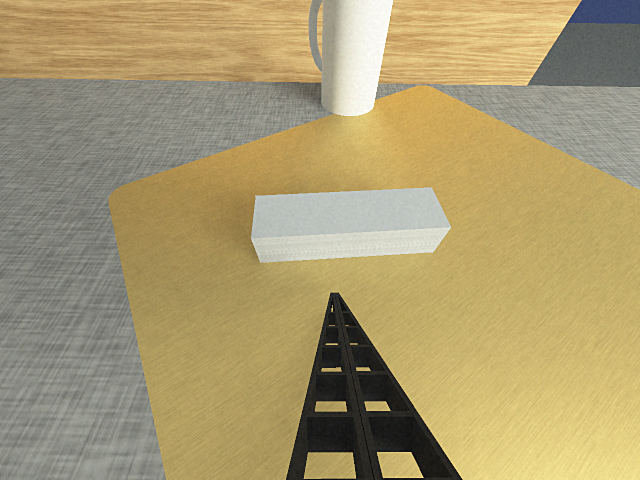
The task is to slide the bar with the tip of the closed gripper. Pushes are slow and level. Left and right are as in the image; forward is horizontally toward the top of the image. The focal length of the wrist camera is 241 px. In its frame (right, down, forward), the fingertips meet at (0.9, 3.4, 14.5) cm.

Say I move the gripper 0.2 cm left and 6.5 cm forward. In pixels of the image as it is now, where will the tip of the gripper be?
(328, 214)

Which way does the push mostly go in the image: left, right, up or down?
up

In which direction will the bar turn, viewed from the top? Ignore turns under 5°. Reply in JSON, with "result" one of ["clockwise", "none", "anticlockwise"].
{"result": "clockwise"}
